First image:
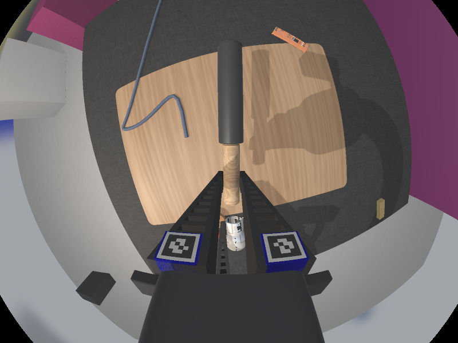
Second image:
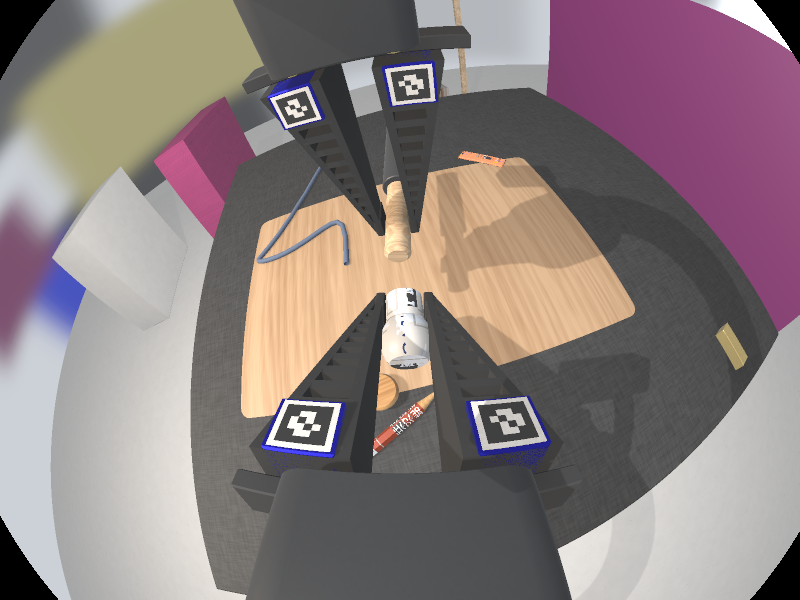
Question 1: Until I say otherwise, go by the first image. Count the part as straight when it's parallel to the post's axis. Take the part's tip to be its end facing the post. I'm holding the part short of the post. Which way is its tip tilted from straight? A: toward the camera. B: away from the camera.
B
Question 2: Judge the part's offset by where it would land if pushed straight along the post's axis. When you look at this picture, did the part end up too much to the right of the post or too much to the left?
right
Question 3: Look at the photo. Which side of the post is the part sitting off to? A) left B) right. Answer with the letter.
B
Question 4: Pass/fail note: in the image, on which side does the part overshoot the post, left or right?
Right
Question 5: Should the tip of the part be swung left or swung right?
It should be swung right.
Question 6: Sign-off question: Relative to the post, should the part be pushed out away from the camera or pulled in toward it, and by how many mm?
In toward the camera, 6.0 mm
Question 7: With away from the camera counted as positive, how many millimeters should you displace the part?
-6.0 mm
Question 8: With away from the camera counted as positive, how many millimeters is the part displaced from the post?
6.0 mm
